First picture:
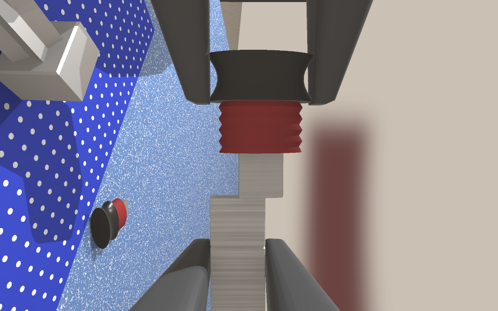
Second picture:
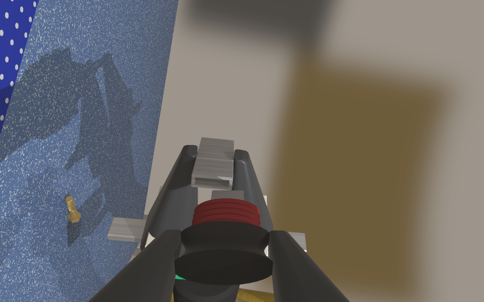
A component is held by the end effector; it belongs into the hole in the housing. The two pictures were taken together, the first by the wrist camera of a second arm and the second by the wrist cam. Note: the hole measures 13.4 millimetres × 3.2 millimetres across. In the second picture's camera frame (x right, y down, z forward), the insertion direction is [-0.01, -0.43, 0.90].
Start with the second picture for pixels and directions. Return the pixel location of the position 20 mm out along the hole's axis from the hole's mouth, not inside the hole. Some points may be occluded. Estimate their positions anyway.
[207, 212]

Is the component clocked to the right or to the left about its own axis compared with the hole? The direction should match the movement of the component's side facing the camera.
left

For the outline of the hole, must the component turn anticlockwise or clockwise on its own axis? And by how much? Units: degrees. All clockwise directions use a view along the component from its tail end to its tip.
5° clockwise

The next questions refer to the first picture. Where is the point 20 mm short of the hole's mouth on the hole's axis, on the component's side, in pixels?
[237, 129]

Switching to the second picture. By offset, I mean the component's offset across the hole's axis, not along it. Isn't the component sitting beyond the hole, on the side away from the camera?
Yes

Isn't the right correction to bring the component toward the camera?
Yes

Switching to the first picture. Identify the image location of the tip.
[260, 197]

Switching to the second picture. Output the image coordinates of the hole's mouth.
[212, 182]

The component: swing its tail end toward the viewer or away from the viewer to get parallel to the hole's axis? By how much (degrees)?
0°

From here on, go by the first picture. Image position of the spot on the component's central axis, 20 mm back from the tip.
[260, 127]

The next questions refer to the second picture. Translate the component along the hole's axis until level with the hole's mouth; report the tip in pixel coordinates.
[227, 191]

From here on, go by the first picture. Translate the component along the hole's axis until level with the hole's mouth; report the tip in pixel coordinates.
[260, 199]

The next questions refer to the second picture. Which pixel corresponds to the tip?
[227, 192]

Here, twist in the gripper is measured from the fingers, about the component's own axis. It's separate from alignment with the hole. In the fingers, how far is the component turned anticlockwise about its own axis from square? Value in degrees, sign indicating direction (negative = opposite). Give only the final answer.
0

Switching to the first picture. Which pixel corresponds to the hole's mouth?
[237, 196]

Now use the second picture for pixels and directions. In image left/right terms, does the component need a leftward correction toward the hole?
Yes

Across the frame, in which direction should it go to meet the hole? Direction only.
left

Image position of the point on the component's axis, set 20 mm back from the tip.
[226, 224]

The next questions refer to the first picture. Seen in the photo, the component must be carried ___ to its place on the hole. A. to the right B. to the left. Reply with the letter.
B

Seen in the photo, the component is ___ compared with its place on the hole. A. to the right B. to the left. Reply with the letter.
A
